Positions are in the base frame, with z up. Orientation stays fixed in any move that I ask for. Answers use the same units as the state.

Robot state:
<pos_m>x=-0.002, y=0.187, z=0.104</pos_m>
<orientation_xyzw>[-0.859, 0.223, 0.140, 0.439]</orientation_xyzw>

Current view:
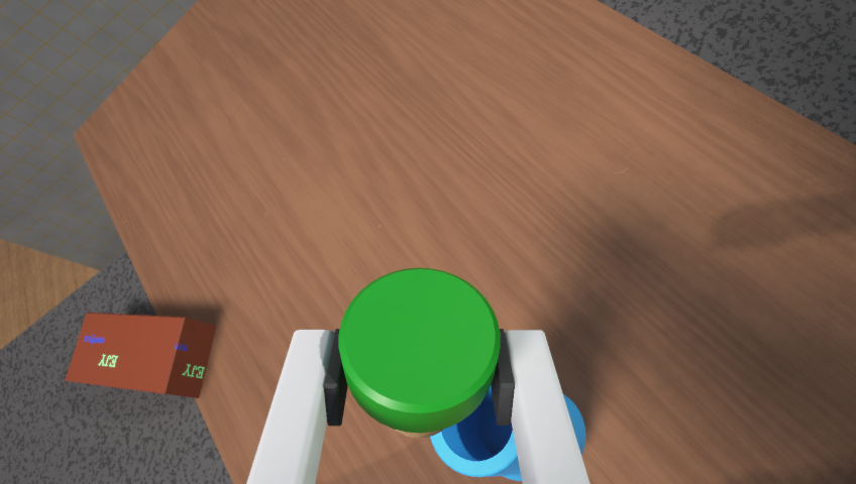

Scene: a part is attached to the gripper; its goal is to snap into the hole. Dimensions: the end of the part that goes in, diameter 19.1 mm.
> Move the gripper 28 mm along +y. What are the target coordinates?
x=-0.002, y=0.215, z=0.104
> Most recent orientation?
[-0.859, 0.223, 0.140, 0.439]
